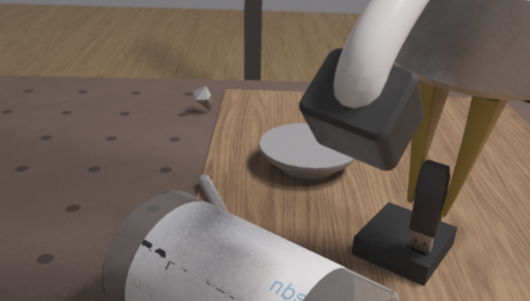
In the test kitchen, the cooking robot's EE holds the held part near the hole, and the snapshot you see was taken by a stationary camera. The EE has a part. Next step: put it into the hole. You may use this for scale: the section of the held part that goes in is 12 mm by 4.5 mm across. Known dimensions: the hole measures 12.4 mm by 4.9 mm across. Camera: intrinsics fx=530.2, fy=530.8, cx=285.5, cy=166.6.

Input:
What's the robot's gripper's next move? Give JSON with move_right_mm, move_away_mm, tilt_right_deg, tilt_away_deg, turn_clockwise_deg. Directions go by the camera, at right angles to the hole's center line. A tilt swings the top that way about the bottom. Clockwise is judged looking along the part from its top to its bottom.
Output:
{"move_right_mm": -2.8, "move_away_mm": -0.2, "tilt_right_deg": 0, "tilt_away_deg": 0, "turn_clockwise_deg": 0}
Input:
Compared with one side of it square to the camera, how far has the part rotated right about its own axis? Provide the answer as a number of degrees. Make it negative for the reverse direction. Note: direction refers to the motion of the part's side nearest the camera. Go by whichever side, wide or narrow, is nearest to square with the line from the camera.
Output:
-16
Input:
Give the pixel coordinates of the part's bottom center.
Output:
[420, 248]
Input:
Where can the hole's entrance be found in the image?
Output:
[414, 249]
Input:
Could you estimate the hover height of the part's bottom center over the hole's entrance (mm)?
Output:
1.4
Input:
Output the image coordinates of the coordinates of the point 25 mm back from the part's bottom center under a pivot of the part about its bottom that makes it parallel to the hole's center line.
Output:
[427, 211]
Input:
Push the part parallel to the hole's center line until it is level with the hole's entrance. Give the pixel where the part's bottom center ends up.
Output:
[419, 250]
